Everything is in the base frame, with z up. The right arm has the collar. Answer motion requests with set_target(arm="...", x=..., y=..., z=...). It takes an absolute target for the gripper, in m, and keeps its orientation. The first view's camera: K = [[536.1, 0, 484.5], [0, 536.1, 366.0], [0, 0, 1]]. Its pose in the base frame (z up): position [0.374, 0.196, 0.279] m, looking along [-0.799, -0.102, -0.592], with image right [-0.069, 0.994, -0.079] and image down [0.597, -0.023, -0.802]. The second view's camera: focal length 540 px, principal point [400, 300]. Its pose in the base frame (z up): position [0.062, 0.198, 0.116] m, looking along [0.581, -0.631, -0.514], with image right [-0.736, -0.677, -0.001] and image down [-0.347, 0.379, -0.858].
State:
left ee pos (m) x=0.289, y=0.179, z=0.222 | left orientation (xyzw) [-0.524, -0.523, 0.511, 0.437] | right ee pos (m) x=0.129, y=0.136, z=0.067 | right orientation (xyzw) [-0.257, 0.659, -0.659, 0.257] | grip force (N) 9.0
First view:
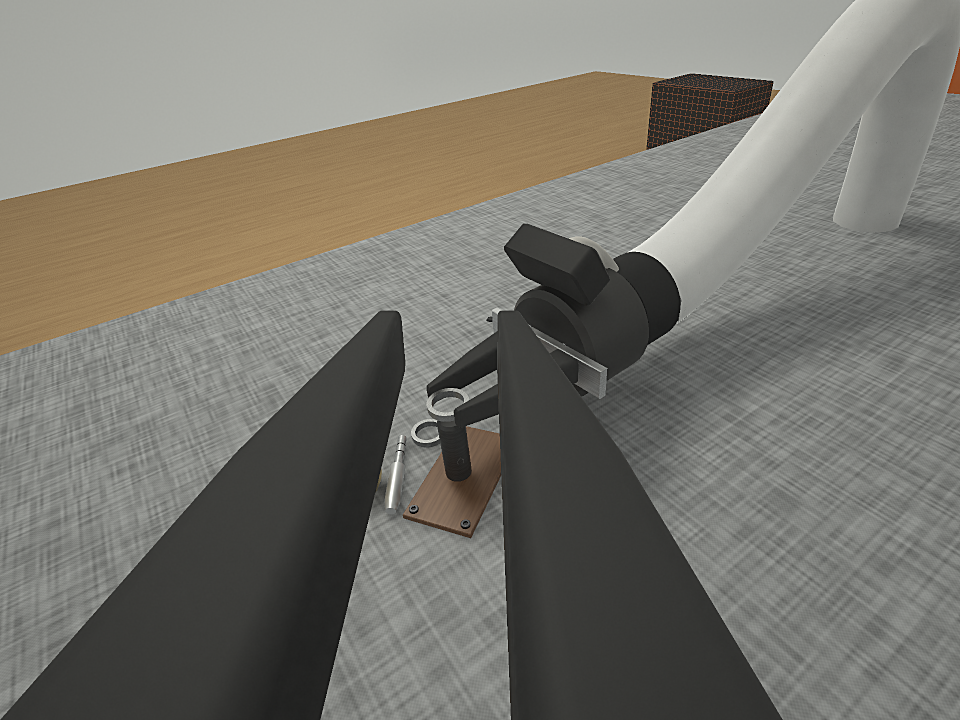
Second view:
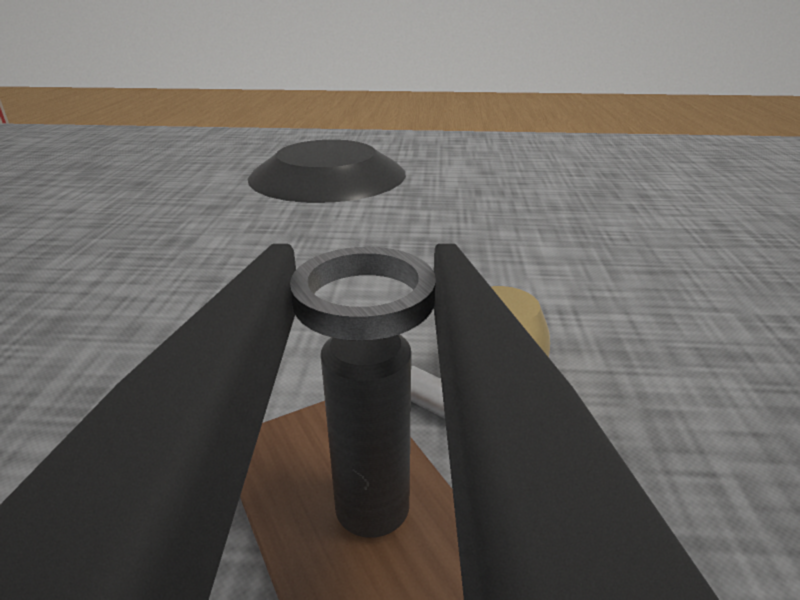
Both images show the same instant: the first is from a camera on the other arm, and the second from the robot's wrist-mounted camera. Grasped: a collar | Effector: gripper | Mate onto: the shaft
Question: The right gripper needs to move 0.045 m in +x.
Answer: set_target(arm="right", x=0.174, y=0.136, z=0.067)
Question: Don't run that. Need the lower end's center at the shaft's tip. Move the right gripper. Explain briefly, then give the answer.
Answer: Now at x=0.129, y=0.136, z=0.067
Move by x=0.000, y=0.000, z=-0.010
x: 0.129 + 0.000 = 0.129
y: 0.136 + 0.000 = 0.136
z: 0.067 - 0.010 = 0.057
Answer: set_target(arm="right", x=0.129, y=0.136, z=0.057)
